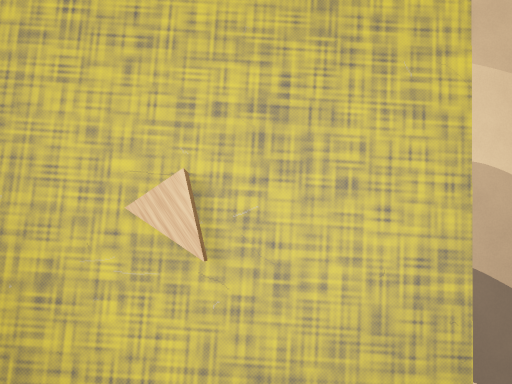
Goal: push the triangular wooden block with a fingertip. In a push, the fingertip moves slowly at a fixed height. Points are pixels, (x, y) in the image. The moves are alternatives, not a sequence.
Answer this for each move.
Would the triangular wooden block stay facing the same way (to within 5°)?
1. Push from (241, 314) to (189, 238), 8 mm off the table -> Yes.
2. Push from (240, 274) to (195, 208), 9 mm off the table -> Yes.
